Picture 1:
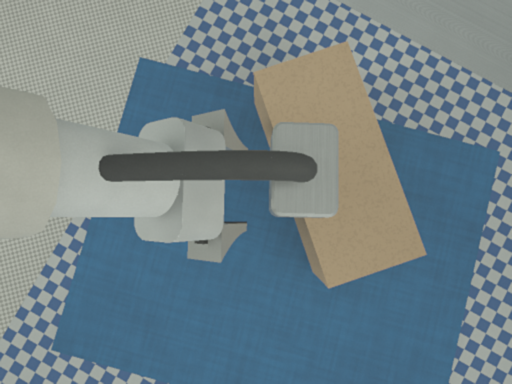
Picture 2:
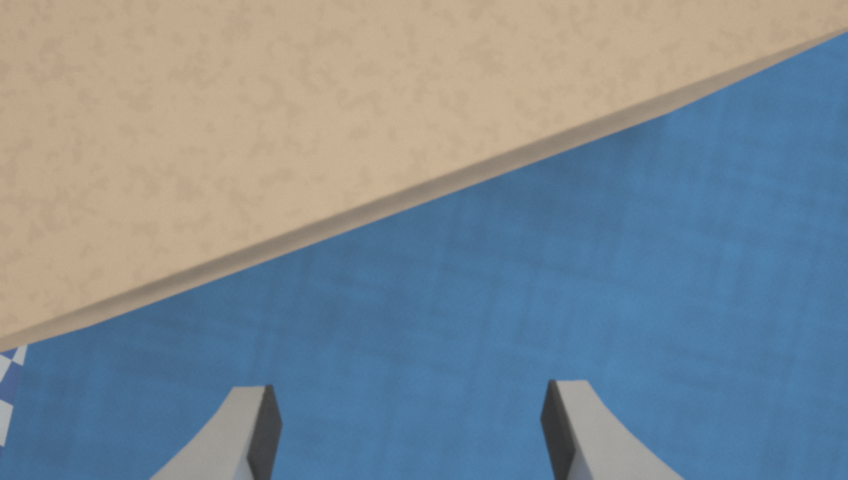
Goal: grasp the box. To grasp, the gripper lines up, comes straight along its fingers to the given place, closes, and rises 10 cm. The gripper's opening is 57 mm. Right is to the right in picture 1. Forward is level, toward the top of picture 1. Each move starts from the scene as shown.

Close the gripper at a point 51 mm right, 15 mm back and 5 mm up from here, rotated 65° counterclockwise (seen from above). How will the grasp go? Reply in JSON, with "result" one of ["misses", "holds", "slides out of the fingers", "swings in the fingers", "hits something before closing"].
{"result": "hits something before closing"}

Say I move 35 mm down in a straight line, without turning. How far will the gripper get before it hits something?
All the way

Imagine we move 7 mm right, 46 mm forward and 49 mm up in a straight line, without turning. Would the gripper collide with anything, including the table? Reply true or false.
false

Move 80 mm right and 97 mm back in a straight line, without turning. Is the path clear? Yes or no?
No

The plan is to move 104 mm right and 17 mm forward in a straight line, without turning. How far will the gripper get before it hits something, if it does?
About 25 mm

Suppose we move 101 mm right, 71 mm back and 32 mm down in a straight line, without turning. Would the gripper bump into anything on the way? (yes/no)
yes
